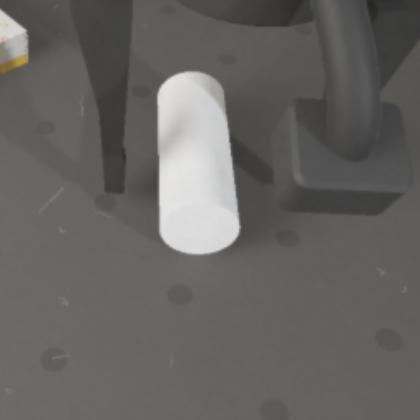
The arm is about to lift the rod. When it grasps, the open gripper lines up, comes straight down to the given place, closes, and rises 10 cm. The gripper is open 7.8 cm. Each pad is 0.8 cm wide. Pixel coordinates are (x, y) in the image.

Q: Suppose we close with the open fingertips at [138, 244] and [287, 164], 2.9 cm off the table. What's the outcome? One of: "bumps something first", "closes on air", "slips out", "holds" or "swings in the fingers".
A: slips out
